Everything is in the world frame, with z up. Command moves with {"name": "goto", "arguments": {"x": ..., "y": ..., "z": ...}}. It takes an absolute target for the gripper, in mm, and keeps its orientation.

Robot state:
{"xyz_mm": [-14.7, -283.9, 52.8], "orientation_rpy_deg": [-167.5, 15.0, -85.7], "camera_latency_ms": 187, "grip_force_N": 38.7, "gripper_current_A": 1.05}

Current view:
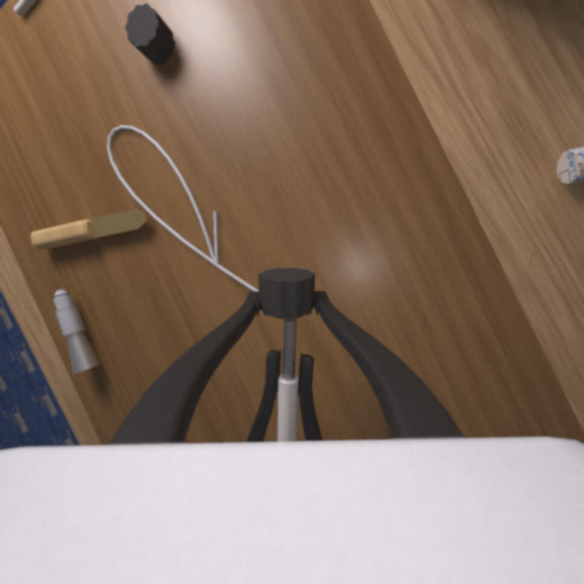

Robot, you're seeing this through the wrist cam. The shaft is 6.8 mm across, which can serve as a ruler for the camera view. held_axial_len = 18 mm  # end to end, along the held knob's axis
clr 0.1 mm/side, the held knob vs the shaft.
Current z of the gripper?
52.8 mm
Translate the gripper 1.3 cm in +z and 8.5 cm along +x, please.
{"name": "goto", "arguments": {"x": 70.3, "y": -283.9, "z": 65.8}}
